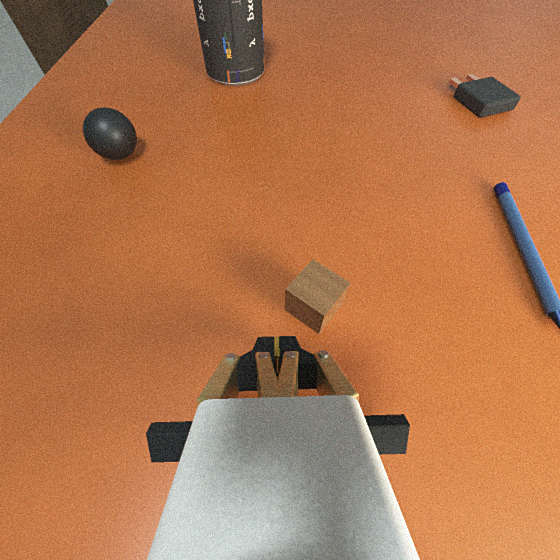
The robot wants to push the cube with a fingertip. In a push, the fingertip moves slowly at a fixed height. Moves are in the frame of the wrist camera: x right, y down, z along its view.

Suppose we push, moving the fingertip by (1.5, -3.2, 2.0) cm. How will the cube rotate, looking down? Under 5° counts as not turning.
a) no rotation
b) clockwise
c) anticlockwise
b

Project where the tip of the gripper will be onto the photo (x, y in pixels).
(302, 287)

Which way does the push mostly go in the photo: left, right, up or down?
up

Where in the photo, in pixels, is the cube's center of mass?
(315, 297)

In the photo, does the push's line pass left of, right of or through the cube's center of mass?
Left of it

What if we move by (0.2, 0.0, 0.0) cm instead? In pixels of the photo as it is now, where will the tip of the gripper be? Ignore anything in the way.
(280, 347)
